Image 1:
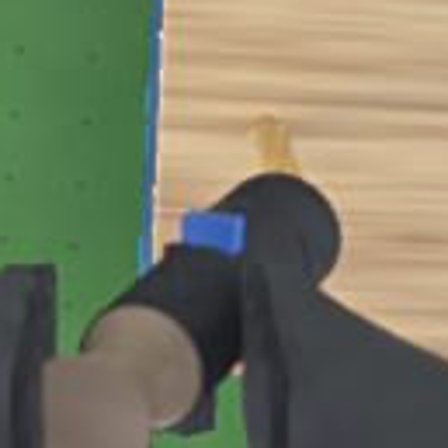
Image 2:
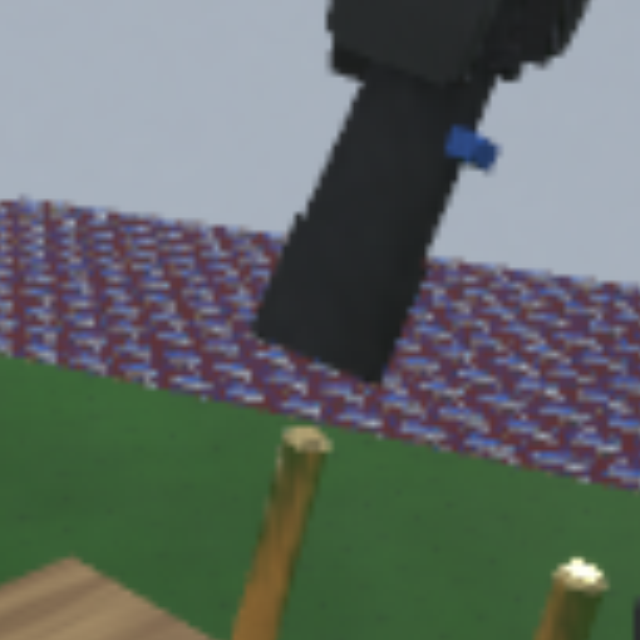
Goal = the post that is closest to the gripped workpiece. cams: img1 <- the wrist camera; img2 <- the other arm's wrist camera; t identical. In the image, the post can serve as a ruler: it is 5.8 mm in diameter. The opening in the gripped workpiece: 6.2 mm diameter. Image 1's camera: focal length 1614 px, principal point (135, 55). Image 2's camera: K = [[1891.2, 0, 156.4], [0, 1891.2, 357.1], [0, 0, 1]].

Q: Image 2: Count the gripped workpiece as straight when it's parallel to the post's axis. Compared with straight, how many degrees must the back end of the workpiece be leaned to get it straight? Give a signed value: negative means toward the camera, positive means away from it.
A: -19°
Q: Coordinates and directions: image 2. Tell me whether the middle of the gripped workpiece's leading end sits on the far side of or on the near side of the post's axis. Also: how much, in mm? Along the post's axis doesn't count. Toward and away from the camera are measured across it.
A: 3 mm to the far side
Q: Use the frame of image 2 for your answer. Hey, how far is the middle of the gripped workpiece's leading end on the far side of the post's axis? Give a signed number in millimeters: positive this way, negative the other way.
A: 3
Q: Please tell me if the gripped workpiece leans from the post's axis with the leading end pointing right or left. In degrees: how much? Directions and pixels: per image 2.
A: 8° left
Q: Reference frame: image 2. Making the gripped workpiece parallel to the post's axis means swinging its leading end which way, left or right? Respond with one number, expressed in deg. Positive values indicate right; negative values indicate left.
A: 8
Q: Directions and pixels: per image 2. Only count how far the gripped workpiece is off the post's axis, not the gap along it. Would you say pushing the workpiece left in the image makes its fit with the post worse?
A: Yes
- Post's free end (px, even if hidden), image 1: (290, 198)
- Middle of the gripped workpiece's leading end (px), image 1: (279, 233)
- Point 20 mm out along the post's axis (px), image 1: (303, 237)
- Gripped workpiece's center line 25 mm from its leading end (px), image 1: (222, 288)
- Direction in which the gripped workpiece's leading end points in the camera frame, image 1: [0.36, -0.17, 0.92]
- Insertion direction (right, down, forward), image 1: [0.01, -0.16, 0.99]
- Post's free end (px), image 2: (308, 433)
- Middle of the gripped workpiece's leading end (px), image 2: (314, 358)
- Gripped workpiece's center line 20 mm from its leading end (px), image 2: (376, 208)
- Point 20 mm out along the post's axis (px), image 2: (346, 284)
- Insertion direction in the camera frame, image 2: [-0.20, 0.90, 0.38]
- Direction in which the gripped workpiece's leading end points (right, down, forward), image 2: [-0.38, 0.92, 0.07]
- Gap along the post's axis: 9 mm
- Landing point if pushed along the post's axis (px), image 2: (298, 420)
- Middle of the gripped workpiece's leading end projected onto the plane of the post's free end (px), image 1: (274, 217)
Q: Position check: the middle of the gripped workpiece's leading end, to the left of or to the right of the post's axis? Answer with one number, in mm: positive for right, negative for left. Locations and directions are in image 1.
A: -3
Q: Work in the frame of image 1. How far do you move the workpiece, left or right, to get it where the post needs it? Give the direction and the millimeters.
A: 3 mm right
